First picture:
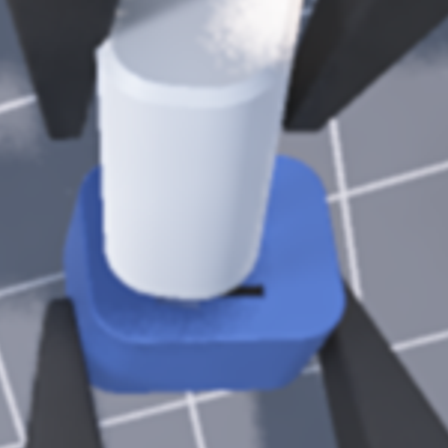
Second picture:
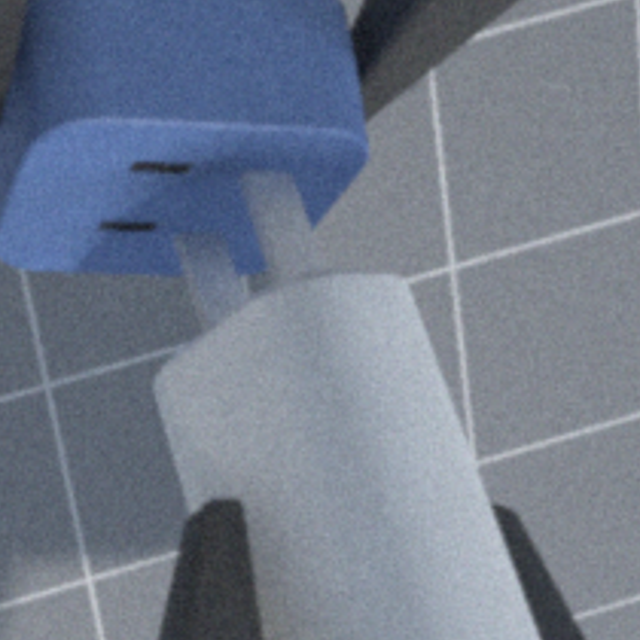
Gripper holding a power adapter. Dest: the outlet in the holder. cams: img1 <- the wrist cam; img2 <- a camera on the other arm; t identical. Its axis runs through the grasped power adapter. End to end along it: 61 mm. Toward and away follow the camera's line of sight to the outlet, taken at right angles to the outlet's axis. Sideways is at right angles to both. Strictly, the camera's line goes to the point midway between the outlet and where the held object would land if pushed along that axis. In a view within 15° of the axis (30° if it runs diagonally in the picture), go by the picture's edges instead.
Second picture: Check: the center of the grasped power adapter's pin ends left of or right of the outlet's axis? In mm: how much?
9.4 mm right
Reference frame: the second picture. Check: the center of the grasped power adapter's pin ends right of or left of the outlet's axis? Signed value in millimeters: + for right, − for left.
9.4
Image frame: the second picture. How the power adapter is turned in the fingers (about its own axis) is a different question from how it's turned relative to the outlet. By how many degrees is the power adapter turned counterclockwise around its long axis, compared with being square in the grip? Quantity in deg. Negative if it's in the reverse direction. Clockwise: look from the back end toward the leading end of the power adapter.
-15
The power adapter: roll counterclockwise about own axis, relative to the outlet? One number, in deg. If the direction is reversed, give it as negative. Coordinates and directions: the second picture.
-15
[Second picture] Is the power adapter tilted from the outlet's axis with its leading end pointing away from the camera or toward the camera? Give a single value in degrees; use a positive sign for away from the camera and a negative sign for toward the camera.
-4
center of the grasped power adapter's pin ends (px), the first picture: (184, 266)
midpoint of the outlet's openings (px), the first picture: (236, 255)
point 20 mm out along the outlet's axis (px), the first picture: (273, 181)
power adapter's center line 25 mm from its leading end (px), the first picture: (190, 173)
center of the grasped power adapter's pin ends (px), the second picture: (229, 204)
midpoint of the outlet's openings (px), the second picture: (143, 198)
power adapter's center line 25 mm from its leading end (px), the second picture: (294, 401)
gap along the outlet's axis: 2.3 mm
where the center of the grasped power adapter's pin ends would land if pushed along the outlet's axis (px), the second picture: (227, 187)
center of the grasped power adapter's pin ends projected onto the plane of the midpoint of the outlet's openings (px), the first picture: (180, 273)
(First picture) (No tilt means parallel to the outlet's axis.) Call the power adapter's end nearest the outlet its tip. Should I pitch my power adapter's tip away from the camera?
No.
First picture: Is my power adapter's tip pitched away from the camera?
Yes.
